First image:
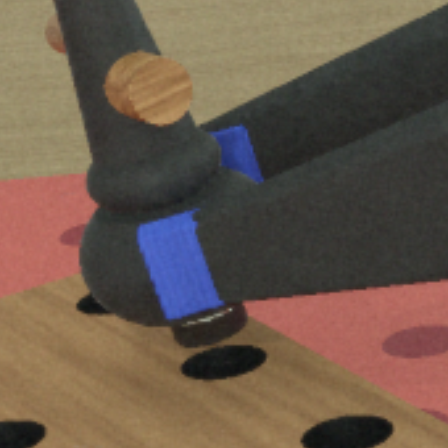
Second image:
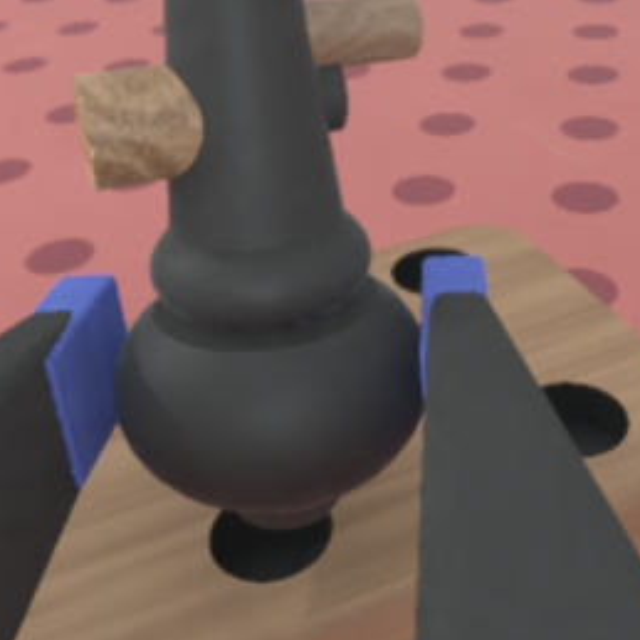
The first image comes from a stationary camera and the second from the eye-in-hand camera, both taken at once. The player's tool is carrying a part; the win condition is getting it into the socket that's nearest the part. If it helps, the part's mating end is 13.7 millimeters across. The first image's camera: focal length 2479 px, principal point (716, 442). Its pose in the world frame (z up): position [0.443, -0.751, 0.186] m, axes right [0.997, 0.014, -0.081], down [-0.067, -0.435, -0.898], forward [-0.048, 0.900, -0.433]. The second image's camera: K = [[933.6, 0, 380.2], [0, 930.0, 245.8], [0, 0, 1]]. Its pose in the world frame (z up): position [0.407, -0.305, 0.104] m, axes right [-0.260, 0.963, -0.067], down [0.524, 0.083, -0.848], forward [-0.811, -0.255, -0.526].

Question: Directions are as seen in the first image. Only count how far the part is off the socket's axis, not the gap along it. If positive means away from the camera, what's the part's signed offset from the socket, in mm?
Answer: +2.7 mm

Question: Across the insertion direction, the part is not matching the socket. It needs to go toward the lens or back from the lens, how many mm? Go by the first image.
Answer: Toward the lens, 2.7 mm.

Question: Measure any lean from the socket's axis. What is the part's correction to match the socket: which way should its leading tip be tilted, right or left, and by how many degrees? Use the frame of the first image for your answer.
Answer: Left, 9 degrees

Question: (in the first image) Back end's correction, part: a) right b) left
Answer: a
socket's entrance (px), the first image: (223, 362)
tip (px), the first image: (212, 330)
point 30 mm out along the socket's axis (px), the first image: (195, 205)
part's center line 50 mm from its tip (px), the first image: (118, 71)
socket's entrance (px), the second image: (270, 531)
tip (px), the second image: (287, 494)
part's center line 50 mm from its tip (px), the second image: (243, 95)
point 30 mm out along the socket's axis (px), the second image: (235, 340)
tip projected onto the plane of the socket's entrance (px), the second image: (292, 524)
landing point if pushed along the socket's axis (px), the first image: (217, 357)
